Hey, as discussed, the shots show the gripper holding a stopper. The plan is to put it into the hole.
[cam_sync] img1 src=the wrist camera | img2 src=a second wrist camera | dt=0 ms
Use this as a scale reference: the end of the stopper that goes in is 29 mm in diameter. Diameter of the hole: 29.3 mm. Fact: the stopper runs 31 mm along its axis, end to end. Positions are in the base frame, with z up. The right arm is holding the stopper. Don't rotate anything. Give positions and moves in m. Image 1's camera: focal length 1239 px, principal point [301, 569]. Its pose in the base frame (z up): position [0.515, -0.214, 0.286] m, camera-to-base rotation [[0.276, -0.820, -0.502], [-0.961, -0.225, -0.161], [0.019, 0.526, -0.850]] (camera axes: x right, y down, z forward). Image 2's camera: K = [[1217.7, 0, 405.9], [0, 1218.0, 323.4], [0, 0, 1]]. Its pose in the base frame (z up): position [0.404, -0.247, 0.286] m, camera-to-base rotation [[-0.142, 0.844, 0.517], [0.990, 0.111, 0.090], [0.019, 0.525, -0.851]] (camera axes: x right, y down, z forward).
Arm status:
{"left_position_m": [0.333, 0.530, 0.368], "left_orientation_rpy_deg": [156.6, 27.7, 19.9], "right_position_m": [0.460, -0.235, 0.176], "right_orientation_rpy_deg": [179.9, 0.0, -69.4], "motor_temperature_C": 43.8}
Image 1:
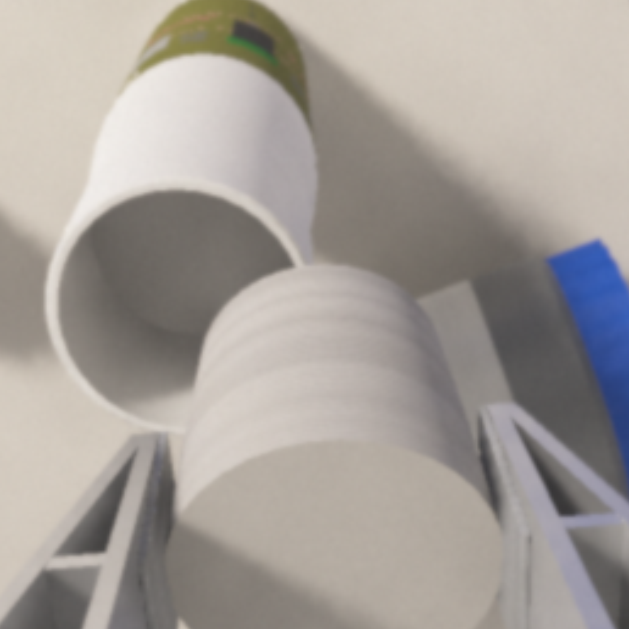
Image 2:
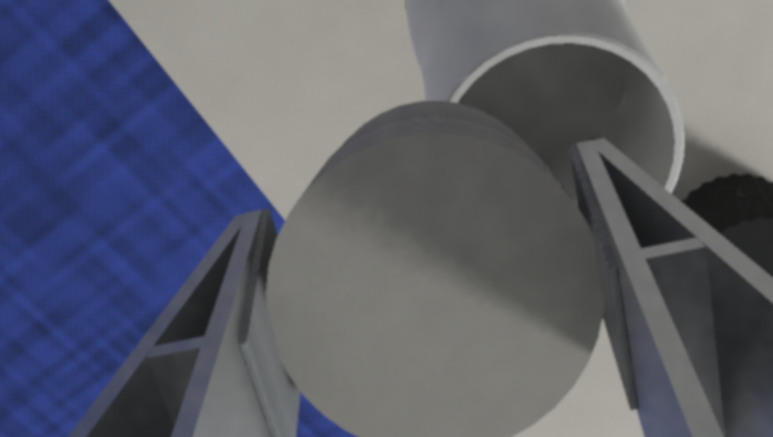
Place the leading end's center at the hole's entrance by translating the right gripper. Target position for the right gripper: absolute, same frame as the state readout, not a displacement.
[0.457, -0.219, 0.162]
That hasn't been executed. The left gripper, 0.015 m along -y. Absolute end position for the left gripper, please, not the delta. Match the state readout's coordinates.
[0.333, 0.515, 0.368]
